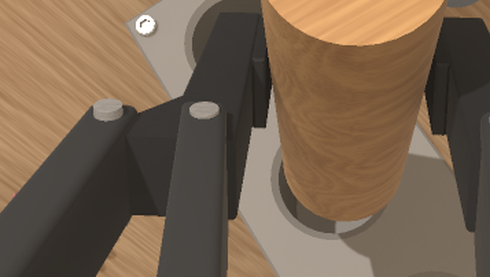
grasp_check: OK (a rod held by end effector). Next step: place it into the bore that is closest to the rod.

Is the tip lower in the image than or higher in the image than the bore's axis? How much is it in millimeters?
2 mm lower

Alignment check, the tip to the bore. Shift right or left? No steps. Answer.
Left

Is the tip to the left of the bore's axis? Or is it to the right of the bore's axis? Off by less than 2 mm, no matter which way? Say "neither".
Right

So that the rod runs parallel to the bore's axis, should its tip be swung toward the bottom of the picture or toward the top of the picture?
Up

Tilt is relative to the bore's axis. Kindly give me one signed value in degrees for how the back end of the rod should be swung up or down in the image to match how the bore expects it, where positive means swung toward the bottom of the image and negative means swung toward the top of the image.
+4.1°
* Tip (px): (342, 162)
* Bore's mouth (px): (330, 177)
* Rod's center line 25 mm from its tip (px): (344, 131)
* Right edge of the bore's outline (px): (385, 175)
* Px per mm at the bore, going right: 3.6

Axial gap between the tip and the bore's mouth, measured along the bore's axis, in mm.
Unclear from nearly end-on: probably 17 to 46 mm. A look from the side would settle it.
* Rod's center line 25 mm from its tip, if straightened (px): (336, 139)
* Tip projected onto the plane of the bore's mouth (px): (349, 185)
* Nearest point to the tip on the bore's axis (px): (322, 153)
